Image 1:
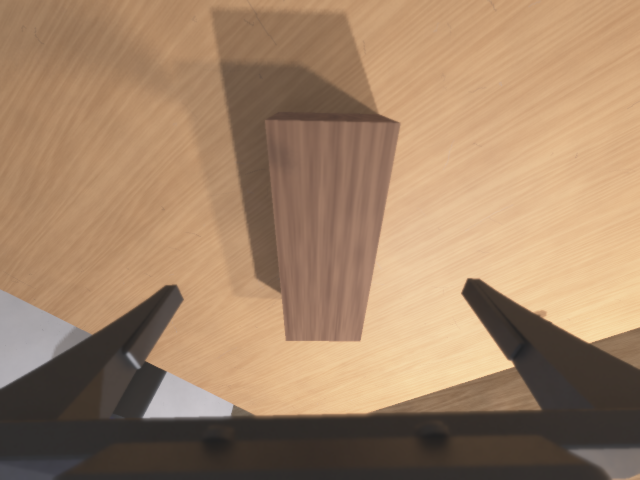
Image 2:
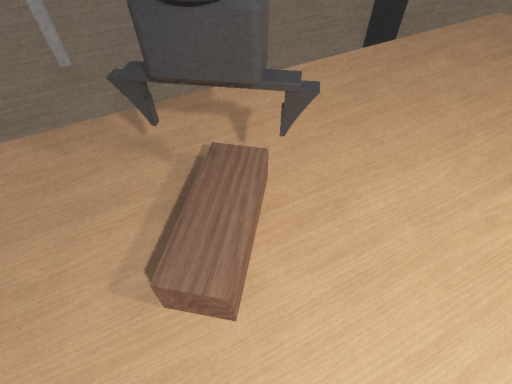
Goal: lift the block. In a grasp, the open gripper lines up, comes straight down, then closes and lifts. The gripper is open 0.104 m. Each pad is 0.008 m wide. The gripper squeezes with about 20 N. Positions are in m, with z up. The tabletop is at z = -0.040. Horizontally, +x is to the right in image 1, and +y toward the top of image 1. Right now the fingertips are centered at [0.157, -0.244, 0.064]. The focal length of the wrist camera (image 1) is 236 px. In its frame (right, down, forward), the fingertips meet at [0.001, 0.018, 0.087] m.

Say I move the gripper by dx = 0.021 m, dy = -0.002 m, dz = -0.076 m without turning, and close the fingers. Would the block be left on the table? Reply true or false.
false

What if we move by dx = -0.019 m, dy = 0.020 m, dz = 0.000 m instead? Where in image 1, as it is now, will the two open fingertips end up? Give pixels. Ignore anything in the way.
[101, 247] and [423, 240]

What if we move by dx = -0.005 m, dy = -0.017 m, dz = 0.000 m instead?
[180, 321] and [436, 315]
